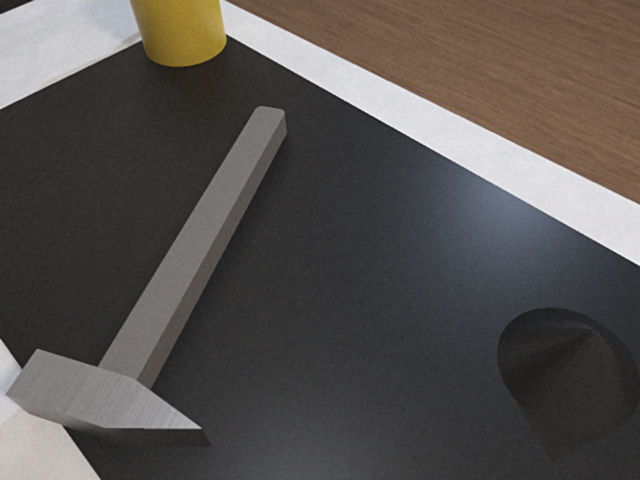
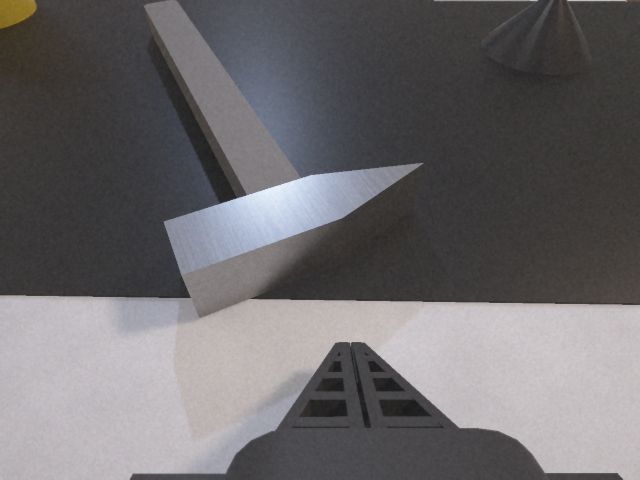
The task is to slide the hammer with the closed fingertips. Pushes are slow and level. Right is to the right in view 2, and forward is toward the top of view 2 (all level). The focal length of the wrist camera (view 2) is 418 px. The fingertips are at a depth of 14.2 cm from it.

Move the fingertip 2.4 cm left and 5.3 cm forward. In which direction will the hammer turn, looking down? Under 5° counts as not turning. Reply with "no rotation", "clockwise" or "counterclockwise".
no rotation

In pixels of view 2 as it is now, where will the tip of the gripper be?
(287, 236)

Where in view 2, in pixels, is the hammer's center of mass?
(272, 206)

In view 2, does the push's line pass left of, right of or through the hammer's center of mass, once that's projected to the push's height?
Through it

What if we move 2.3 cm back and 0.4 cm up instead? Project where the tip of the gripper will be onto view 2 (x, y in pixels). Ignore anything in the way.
(354, 415)
